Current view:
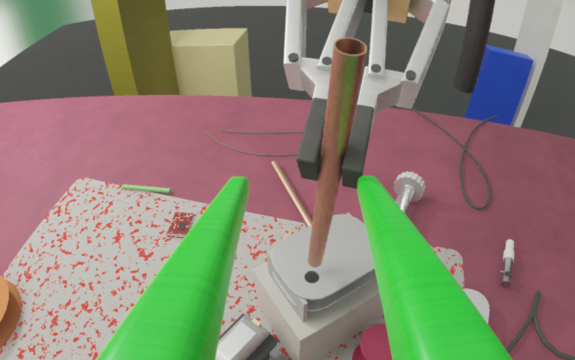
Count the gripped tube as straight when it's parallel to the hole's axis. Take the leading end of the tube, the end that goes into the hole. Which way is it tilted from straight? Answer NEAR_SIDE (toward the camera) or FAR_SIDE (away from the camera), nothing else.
FAR_SIDE
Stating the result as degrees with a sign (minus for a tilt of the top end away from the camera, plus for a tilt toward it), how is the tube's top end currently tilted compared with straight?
+13°
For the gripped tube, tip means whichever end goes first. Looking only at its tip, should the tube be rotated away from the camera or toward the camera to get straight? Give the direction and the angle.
Toward the camera, 13°
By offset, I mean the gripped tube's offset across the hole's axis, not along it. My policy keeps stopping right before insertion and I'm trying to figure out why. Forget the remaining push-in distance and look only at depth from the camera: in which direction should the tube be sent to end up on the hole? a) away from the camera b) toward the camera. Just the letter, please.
b
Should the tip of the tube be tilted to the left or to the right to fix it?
The tip should be tilted to the right.
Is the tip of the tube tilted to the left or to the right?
The tip is tilted to the left.
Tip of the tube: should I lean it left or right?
Right.
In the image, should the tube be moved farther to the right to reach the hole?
No
